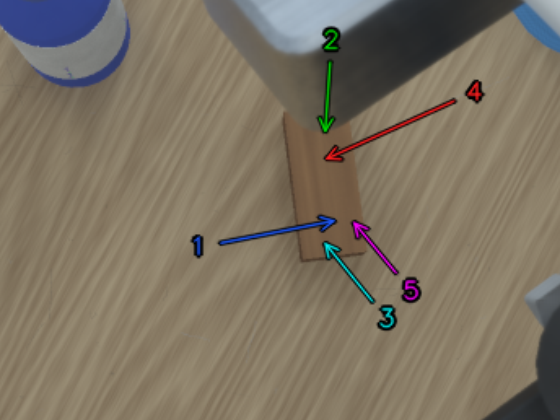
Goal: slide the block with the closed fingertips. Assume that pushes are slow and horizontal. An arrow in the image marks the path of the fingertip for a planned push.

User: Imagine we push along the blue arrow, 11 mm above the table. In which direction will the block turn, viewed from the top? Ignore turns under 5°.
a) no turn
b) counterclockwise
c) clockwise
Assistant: b
